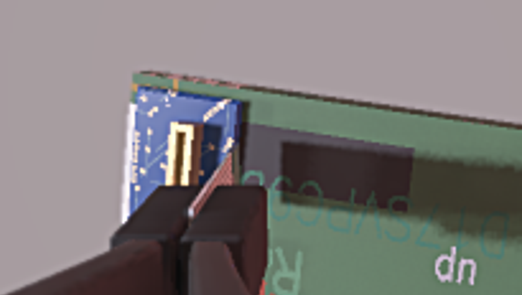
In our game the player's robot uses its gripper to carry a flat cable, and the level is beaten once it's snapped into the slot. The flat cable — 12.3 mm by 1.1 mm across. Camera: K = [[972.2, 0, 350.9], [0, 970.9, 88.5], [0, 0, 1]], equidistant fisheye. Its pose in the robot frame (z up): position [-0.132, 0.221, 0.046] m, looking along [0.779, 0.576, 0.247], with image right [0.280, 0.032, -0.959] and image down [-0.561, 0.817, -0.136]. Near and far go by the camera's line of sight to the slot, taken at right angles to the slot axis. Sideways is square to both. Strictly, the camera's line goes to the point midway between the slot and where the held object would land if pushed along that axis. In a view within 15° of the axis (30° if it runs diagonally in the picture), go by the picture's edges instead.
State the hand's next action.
Tilt the flat cable's back end 7° toward the top of the picture and 13° further from the camera, pivoting on its tip. Twist it 6° clockwise, as seen from its back end. Shift the flat cable 6.0 mm toward the top of the picture and 10.8 mm further from the camera. Then push it straight in.
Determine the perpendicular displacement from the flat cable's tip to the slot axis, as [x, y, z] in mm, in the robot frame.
[-0.1, 0.1, 12.4]
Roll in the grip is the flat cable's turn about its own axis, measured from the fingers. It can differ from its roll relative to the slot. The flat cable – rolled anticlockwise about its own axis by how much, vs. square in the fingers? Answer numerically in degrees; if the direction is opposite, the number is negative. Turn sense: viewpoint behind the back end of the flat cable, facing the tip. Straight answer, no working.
0
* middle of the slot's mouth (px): (178, 165)
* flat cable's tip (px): (237, 175)
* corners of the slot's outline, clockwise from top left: (177, 131), (184, 133), (179, 198), (172, 196)
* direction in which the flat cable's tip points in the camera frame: [0.00, -0.11, 0.99]
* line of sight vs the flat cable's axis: 13°
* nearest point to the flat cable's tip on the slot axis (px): (177, 165)
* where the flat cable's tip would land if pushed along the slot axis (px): (238, 175)
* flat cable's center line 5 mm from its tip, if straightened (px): (227, 180)
